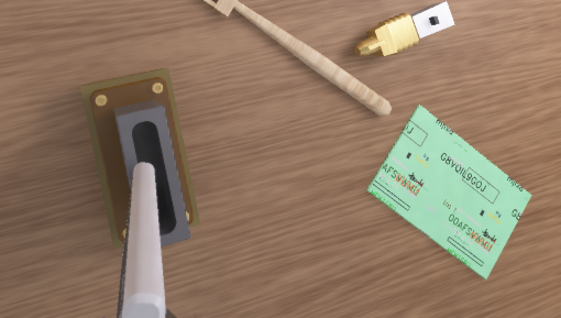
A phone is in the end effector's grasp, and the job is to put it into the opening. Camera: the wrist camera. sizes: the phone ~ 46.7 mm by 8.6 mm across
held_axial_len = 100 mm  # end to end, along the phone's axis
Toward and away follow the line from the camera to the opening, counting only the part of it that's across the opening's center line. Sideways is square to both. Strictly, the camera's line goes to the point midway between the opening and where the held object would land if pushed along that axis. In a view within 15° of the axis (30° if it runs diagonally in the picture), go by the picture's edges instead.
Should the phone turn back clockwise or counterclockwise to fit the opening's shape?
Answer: counterclockwise

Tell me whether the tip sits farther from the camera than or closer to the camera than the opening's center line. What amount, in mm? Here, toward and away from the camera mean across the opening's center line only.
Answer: Farther, 11.9 mm

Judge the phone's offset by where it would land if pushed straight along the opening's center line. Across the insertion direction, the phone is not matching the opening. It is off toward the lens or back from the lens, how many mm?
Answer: Back from the lens, 11.9 mm.

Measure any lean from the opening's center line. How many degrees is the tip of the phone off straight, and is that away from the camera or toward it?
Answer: 2°, toward the camera

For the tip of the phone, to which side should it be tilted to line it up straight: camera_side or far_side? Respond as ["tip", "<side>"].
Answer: ["tip", "far_side"]

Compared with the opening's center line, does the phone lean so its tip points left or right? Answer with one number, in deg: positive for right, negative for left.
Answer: 6
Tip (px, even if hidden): [138, 216]
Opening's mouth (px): [154, 178]
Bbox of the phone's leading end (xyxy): [125, 165, 150, 268]
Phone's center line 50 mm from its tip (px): [136, 279]
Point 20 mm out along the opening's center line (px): [160, 190]

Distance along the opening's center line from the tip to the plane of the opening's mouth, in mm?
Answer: Unclear from nearly end-on: about 0 to 18 mm. A side view would help.
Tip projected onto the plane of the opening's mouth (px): [137, 215]
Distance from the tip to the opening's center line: 16.8 mm
